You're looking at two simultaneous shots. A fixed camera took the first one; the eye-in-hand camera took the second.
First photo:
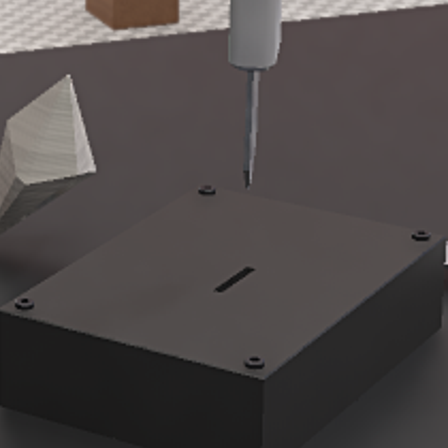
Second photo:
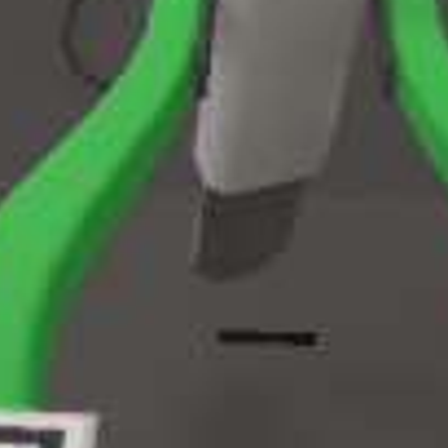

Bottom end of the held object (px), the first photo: [248, 182]
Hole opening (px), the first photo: [234, 279]
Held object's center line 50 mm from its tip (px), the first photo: [255, 12]
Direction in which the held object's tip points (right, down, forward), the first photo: [0.03, 0.91, 0.42]
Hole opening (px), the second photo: [266, 338]
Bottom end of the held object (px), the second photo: [235, 276]
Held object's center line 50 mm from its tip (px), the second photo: [269, 111]
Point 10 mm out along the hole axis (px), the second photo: [268, 316]
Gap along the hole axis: 0.0262 m
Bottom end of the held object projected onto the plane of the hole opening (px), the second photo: [232, 337]
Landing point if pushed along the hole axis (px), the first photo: [246, 271]

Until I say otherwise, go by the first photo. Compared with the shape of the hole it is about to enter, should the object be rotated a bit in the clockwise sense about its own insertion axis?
Yes

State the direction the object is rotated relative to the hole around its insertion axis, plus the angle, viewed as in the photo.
counterclockwise, 22°

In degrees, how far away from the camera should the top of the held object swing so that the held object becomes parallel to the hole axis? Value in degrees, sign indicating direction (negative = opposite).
5

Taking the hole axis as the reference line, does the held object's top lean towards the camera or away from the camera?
Towards

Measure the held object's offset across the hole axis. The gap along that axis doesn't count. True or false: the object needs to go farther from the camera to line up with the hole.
False

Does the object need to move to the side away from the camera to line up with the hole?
No

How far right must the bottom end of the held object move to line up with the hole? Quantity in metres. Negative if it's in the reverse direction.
-0.0031

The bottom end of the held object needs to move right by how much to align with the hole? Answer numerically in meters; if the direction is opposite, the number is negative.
-0.0031
